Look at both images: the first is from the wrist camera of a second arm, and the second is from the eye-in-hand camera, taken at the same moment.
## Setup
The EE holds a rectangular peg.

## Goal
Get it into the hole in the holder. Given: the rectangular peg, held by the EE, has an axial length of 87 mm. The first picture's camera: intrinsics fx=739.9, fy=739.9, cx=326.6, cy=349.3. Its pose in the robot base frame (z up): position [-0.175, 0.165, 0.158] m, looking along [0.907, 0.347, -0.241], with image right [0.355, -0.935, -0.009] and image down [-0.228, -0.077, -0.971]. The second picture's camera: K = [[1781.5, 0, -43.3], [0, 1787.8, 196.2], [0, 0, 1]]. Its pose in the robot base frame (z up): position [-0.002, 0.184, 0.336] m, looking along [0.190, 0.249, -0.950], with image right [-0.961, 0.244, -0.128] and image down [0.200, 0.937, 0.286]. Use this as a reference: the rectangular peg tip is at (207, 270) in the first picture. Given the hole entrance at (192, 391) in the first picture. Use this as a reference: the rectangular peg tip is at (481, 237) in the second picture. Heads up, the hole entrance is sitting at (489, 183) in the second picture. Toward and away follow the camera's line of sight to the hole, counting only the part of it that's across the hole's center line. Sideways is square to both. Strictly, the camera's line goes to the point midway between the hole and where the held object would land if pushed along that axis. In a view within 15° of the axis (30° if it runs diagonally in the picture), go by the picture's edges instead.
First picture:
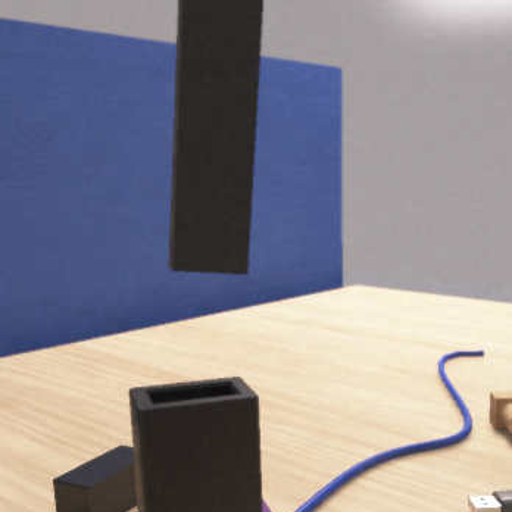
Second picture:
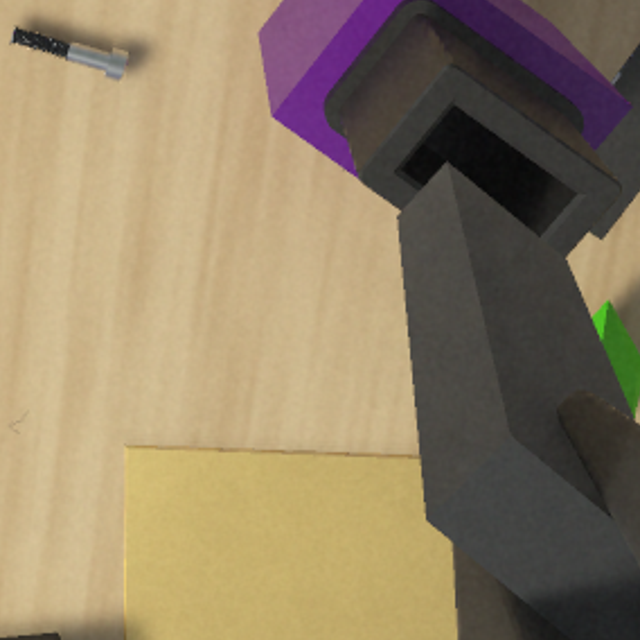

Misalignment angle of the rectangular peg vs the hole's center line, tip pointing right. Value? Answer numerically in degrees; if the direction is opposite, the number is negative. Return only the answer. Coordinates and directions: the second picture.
3
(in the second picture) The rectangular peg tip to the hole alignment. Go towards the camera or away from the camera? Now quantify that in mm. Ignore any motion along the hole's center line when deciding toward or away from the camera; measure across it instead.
away, 4 mm
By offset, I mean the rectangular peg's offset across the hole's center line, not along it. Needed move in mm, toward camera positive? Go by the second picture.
-4 mm
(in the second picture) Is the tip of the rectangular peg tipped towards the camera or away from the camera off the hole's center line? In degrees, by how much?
away, 5°
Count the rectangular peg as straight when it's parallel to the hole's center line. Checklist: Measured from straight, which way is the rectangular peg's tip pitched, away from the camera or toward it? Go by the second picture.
The tip is pitched 5° away from the camera.
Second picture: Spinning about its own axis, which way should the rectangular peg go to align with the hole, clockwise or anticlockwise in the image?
It should go anticlockwise.
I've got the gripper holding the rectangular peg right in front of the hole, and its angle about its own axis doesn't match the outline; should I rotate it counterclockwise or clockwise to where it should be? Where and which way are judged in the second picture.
Rotate it 3° counterclockwise.
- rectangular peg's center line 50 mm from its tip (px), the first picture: (218, 51)
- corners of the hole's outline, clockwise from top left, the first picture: (147, 390), (228, 381), (238, 393), (153, 403)
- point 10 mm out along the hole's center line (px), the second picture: (501, 205)
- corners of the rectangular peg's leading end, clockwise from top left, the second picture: (447, 161), (567, 259), (515, 313), (396, 216)
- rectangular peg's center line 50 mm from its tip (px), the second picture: (519, 381)
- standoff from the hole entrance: 29 mm
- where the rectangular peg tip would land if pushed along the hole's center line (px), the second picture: (447, 168)
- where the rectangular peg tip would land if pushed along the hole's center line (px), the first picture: (213, 387)
